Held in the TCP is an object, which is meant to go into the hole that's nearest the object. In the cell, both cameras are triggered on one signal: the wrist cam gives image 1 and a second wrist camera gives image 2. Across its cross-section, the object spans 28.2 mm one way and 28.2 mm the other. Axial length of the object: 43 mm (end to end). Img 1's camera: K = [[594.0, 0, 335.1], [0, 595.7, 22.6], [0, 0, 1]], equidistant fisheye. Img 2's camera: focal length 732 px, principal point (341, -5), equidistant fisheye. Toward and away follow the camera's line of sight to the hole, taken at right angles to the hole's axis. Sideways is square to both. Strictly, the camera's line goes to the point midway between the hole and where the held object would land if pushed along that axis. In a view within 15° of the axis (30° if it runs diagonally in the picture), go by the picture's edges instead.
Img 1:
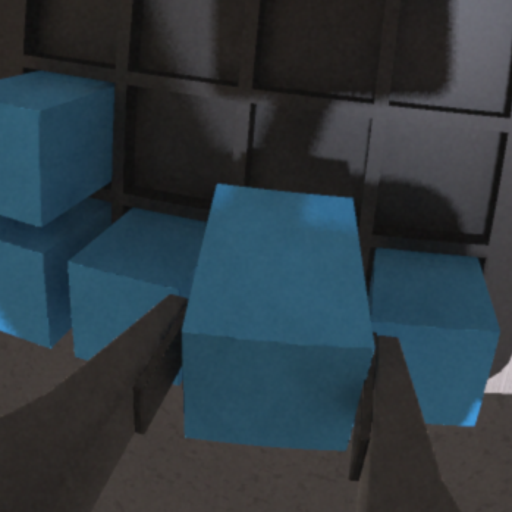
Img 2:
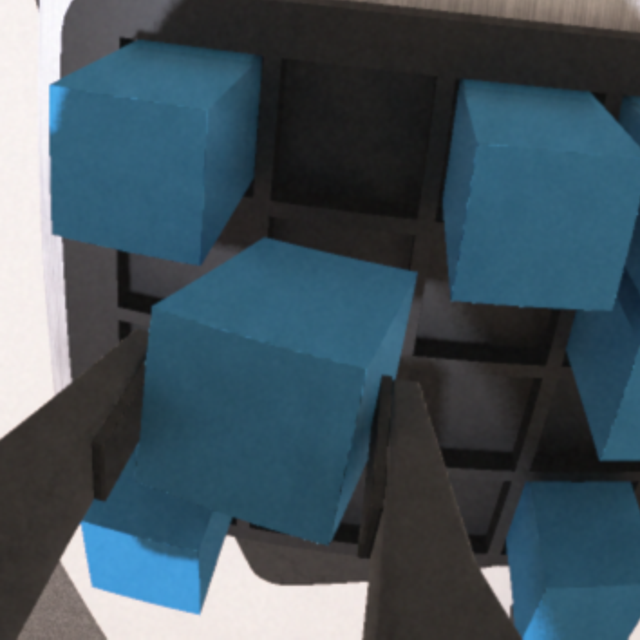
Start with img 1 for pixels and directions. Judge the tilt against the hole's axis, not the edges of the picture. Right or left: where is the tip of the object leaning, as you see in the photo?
left
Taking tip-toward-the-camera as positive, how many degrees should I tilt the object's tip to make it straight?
-8.2 degrees
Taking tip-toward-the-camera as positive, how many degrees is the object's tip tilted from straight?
8.2 degrees
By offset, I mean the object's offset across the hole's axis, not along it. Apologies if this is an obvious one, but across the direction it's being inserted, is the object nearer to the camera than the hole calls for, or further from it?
further
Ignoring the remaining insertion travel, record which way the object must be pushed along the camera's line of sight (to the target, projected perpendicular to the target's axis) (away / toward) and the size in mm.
Toward, 9 mm
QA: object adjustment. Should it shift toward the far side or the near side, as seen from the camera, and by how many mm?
Near side, 9 mm
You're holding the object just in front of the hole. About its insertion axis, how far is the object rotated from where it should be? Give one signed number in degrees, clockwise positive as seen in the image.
+2.1°
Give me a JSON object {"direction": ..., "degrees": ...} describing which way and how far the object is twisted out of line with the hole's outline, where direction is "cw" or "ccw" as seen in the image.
{"direction": "cw", "degrees": 2.1}
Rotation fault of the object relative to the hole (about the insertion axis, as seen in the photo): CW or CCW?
CW
